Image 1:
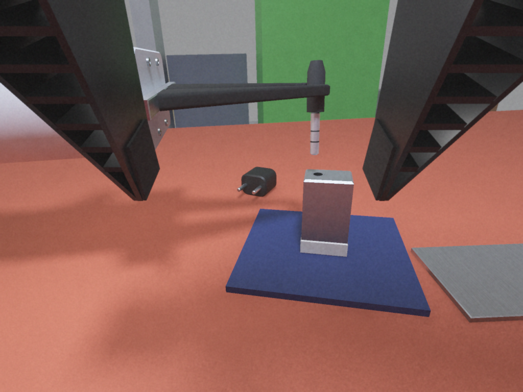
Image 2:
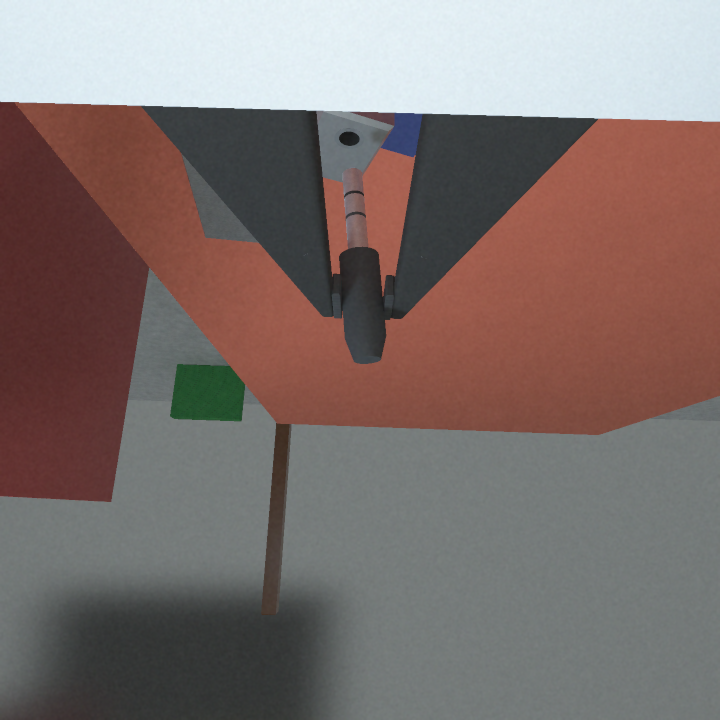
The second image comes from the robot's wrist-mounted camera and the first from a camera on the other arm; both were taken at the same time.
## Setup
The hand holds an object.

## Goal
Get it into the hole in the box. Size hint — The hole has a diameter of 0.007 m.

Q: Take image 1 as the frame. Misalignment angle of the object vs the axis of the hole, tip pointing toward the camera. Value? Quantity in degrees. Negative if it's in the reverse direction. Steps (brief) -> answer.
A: If it were straight, the object would be seen about 73° from end-on
It's seen about 79° from end-on
Its back end leans 79 - 73 = 6° away from the camera, so its tip points toward the camera
=> 6
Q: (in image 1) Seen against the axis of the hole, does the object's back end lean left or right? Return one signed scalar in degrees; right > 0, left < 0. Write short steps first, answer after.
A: Tip at [314, 154]
50 mm back along its center line: [316, 81]
If it were straight, that would be at [318, 81]
The difference has a component of 2.2 px left
At about 1.51 px/mm, that's 2.2 / 1.51 = 1.5 mm
Its back end leans asin(1.5 / 50) = 2° that way, so its tip points right
=> -2
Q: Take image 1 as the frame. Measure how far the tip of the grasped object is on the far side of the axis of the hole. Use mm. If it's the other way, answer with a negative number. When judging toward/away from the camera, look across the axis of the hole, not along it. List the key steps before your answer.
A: Image 1: tip at [314, 154], hole at [317, 174]
Image 2: tip at [352, 171], hole at [349, 138]
Let g be the gap along the axis, d the offset away from image 1's camera, and s the offset to the right in image 1
s ≈ -3.3 mm
In image 1 it looks 14.2 mm out along the axis: 0.94 g + 0.34 d = 14.2
In image 2 it looks 1.4 mm across the axis (right is positive): 0.96 d - 0.29 s = 1.4
Solving: g = 14.9 mm, d = 0.5 mm
=> 0.5
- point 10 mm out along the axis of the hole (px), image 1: [318, 161]
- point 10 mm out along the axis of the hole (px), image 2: [348, 164]
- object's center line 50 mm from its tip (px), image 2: [364, 317]
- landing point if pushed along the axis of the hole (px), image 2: [353, 132]
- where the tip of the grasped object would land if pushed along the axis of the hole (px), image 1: [313, 173]
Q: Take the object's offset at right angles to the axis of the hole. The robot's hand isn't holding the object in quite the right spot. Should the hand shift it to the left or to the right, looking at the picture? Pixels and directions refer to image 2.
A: It should shift it to the left.
